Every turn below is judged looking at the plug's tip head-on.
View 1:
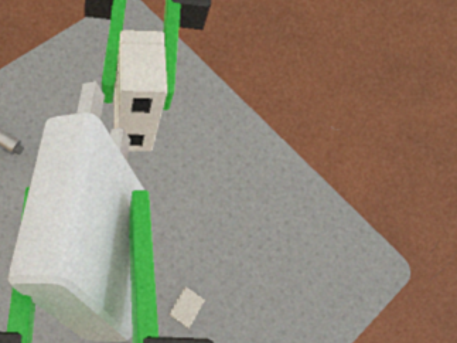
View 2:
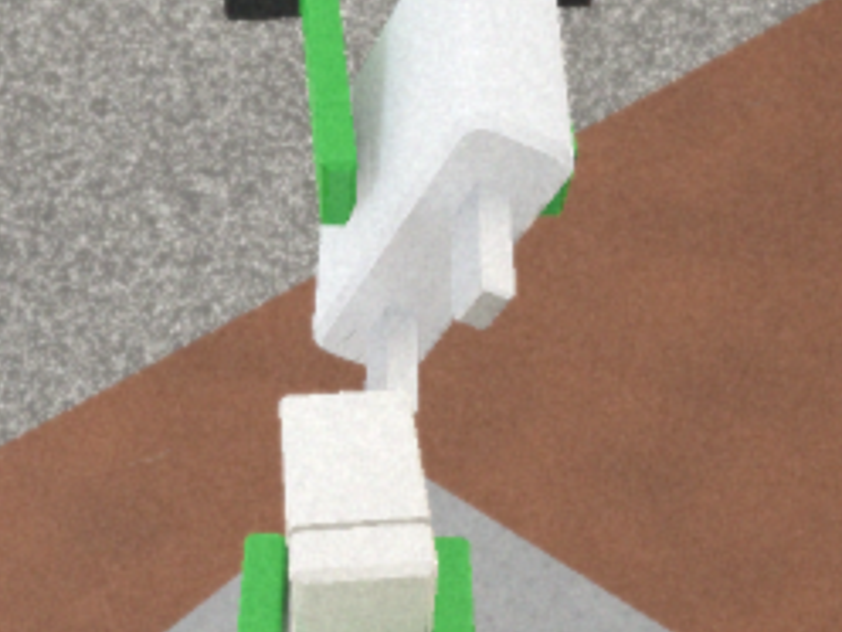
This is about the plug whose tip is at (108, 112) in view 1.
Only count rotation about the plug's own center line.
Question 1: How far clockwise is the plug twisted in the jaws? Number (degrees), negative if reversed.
24
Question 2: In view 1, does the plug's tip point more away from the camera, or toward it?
away
